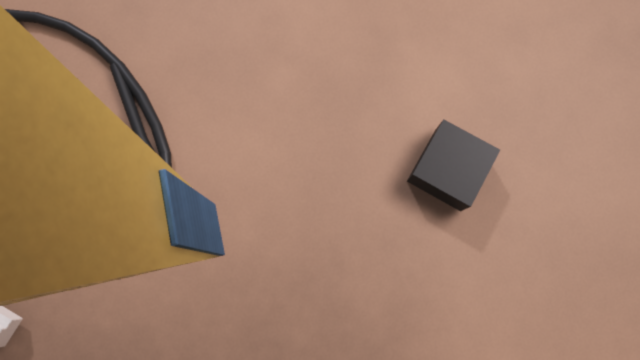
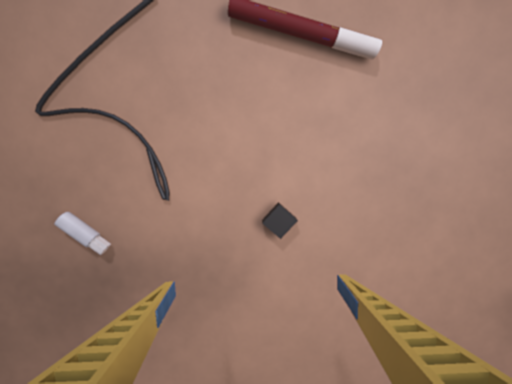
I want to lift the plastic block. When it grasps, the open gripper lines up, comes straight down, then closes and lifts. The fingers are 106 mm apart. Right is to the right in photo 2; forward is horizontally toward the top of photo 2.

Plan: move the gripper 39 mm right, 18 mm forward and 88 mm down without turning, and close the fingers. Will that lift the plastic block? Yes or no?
Yes

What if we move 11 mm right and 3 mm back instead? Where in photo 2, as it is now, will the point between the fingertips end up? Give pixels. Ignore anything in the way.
[273, 288]

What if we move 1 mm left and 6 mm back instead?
[255, 294]

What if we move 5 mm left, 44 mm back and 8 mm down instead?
[249, 335]

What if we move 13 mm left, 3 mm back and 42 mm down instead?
[240, 261]

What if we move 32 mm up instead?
[257, 318]

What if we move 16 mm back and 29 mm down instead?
[255, 283]

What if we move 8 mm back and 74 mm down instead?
[255, 251]

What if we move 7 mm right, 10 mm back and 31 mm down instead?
[264, 275]
